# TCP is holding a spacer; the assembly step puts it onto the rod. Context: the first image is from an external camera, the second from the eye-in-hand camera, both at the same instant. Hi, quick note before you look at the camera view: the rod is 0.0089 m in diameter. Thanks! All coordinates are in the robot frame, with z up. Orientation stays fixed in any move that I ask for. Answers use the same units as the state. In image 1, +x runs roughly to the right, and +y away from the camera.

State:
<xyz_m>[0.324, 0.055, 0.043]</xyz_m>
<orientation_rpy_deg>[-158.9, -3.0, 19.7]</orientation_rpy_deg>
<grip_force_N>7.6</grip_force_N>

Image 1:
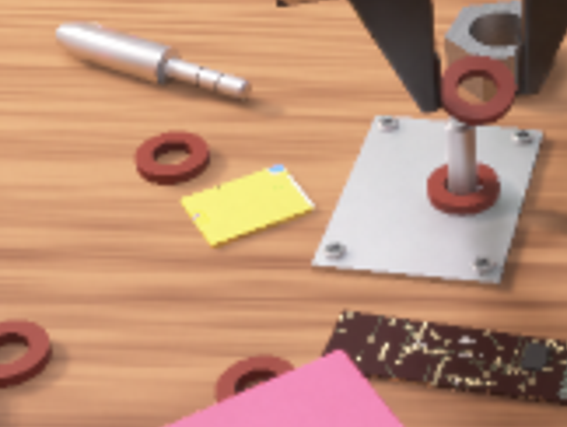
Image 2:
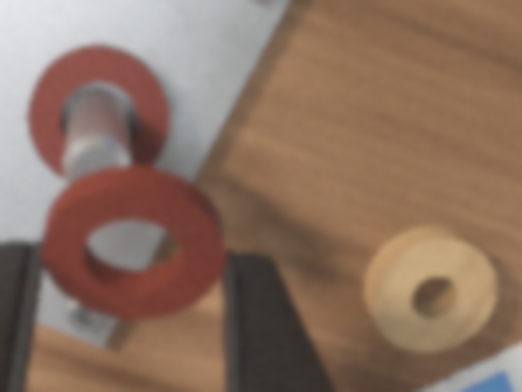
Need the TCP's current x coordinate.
0.324 m
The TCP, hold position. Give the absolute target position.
[0.324, 0.055, 0.043]
